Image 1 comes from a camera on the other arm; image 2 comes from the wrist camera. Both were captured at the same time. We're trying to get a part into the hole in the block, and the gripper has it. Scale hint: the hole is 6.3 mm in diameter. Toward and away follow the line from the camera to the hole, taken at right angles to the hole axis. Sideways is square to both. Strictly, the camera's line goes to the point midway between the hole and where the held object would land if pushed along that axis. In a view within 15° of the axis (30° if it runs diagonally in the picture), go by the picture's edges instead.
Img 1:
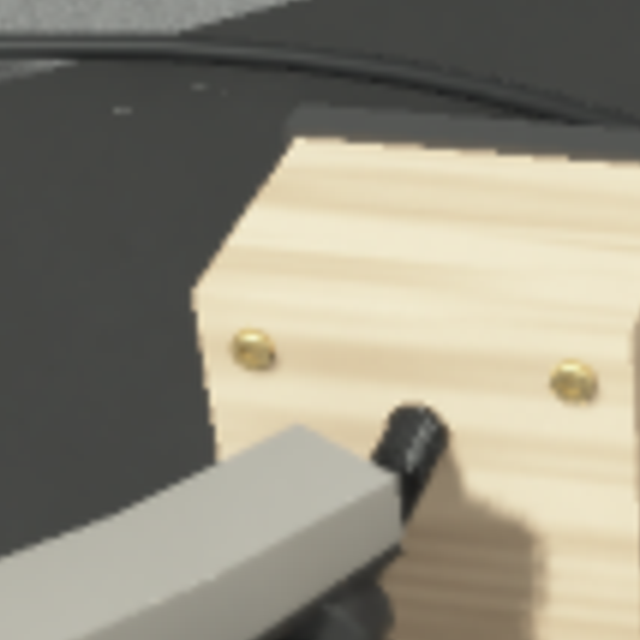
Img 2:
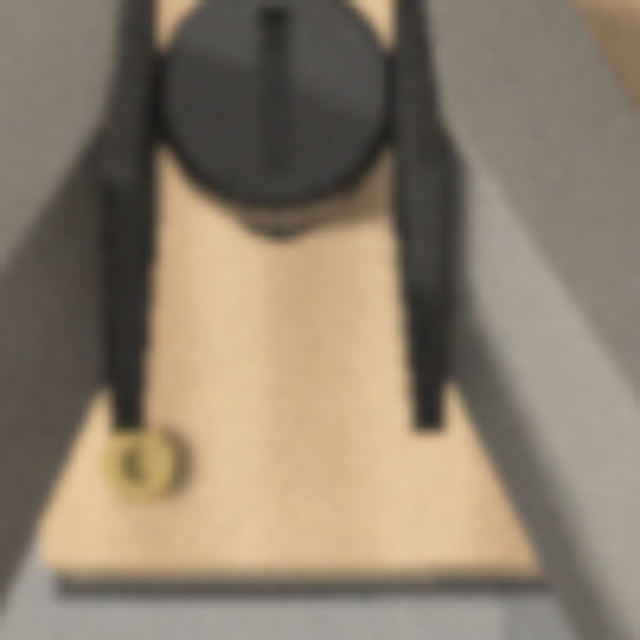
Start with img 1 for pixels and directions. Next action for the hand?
It's lined up and straight, so slide it straight in.
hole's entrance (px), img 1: (418, 430)
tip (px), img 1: (418, 431)
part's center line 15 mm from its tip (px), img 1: (370, 528)
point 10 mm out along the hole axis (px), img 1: (386, 494)
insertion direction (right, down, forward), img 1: [0.21, -0.56, 0.80]
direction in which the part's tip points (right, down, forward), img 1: [0.21, -0.56, 0.80]
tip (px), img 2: (278, 185)
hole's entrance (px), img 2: (278, 186)
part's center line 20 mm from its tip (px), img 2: (276, 130)
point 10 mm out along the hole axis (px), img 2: (278, 160)
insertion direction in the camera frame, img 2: [-0.12, 0.32, 0.94]
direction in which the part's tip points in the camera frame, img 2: [-0.12, 0.32, 0.94]
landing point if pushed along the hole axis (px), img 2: (278, 186)
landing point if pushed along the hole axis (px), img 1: (418, 430)
